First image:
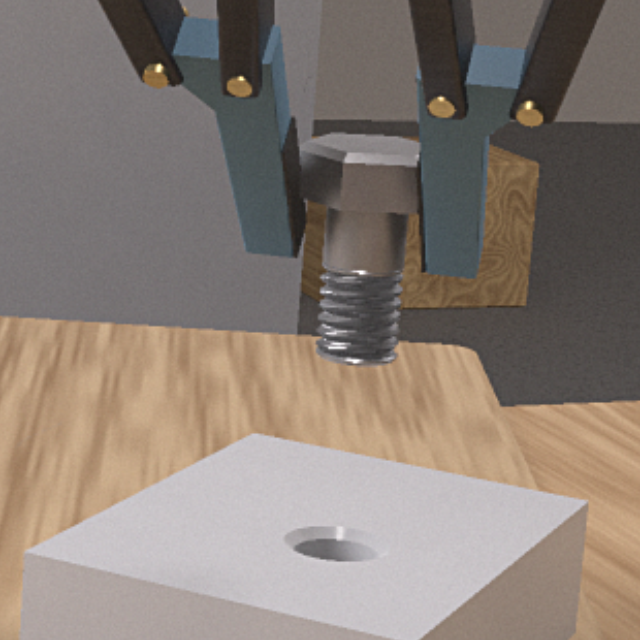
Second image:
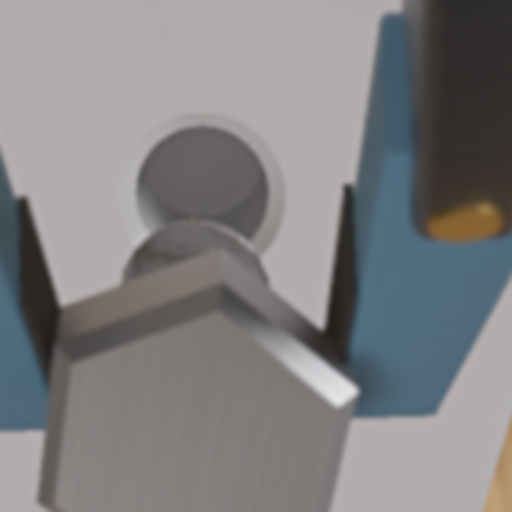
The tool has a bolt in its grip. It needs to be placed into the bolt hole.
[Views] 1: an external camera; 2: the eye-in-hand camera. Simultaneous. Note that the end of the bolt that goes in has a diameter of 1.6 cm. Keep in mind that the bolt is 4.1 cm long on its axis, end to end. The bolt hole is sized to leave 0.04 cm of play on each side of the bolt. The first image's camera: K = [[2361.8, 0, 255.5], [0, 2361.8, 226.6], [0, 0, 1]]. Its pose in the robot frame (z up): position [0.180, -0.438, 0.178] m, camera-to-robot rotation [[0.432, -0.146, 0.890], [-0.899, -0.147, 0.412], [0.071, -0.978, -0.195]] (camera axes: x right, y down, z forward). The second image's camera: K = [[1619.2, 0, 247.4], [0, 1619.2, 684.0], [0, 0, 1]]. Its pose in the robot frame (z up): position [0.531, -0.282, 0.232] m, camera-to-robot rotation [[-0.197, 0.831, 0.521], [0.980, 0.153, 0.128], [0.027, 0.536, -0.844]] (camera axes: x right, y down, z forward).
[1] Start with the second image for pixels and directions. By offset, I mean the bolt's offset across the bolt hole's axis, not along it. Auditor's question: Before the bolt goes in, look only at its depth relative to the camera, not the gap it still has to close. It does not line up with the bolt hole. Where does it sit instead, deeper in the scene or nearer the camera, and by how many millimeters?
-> Nearer the camera, 1.0 mm

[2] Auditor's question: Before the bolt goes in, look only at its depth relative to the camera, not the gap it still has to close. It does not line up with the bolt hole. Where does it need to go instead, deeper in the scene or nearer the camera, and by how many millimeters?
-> Deeper in the scene, 1.0 mm

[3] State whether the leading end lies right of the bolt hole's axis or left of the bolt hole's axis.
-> left

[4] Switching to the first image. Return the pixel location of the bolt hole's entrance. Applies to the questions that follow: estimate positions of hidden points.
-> x=336, y=543

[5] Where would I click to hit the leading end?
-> x=355, y=356

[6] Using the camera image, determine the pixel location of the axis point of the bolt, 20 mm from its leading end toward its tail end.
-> x=364, y=254

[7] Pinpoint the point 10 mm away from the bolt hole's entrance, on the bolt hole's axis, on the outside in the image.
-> x=340, y=494

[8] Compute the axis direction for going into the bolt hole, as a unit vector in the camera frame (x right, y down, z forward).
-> [-0.07, 0.98, 0.20]

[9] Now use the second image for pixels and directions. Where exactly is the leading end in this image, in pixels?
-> x=194, y=292

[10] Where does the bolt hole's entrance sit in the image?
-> x=202, y=199

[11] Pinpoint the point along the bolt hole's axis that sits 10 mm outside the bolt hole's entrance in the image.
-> x=202, y=222

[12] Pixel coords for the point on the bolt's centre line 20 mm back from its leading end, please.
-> x=194, y=362

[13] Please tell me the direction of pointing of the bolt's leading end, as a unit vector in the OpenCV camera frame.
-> [-0.03, -0.53, 0.85]

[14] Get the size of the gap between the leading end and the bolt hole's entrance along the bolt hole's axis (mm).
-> 38.0

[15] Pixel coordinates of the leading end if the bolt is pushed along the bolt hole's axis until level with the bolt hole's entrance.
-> x=194, y=191

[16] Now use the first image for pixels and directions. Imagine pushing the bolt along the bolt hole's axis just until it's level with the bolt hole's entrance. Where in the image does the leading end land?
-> x=340, y=545
